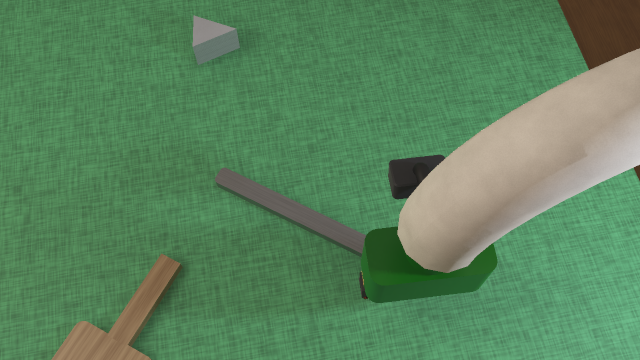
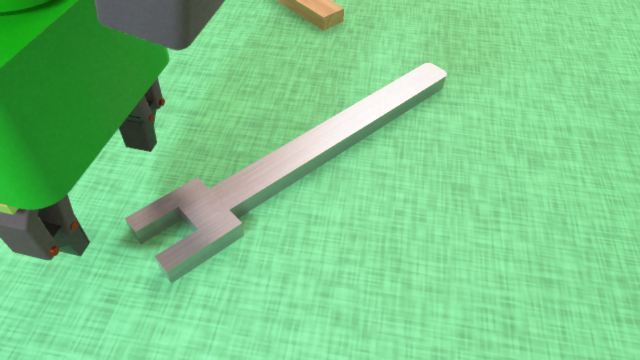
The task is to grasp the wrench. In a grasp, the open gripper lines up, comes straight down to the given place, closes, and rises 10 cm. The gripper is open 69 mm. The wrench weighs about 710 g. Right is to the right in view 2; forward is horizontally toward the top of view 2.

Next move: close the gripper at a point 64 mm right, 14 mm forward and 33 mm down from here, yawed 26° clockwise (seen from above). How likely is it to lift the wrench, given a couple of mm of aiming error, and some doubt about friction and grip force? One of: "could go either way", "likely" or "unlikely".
unlikely
